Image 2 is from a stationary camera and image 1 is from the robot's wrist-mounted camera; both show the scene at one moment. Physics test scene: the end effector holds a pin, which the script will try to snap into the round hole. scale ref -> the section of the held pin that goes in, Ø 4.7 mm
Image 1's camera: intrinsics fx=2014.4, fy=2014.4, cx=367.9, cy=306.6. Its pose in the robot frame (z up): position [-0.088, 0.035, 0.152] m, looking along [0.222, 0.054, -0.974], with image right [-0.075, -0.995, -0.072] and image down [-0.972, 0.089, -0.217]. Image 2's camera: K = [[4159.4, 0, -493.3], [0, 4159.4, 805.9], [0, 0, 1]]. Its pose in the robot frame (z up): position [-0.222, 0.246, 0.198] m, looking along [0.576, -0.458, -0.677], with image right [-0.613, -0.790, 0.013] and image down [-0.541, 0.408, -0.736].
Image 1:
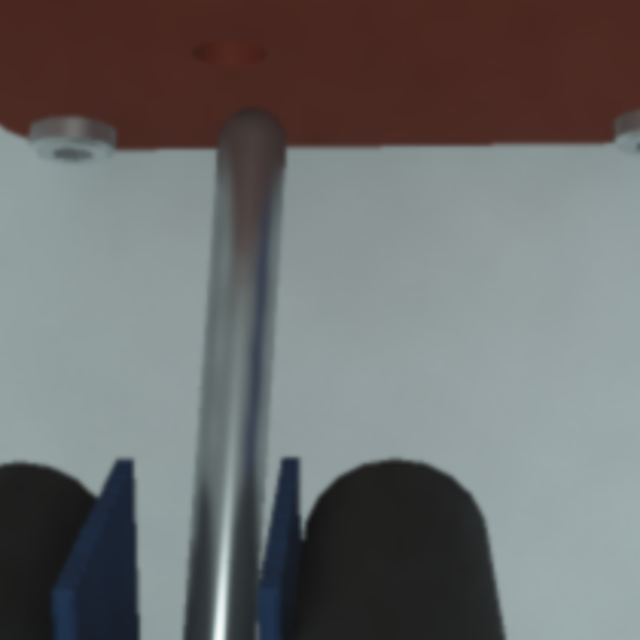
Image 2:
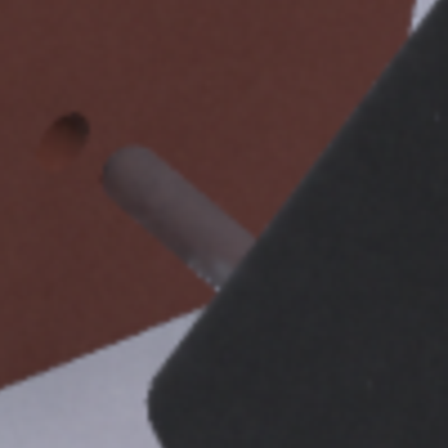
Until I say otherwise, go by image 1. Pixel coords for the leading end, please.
[254, 109]

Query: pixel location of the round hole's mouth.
[229, 53]

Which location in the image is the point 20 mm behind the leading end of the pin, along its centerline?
[235, 403]

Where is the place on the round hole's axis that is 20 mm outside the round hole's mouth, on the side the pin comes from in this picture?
[222, 343]

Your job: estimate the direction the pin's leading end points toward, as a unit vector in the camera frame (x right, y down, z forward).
[0.05, -0.98, 0.20]

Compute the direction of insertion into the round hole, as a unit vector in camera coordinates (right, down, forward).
[0.01, -0.98, 0.22]

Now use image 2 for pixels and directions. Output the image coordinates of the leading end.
[114, 161]

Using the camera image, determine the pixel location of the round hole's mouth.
[62, 142]

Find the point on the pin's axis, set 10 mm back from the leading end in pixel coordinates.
[196, 230]

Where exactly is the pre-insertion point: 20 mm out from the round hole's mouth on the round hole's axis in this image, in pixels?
[236, 274]

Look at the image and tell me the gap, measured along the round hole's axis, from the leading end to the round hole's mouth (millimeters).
4.0

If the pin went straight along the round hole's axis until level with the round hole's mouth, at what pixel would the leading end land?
[81, 136]

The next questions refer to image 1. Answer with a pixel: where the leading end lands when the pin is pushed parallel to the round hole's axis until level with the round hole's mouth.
[255, 53]

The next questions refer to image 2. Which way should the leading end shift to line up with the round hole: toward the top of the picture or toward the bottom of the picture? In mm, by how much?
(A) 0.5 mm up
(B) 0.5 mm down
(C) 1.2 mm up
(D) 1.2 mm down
D

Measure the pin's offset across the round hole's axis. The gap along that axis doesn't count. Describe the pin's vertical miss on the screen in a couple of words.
Too far up

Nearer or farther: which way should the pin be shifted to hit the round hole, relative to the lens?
Nearer

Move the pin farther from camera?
No

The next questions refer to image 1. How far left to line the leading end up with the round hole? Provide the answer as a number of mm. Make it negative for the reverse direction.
1.8

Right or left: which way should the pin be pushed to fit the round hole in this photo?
It should be pushed to the left.
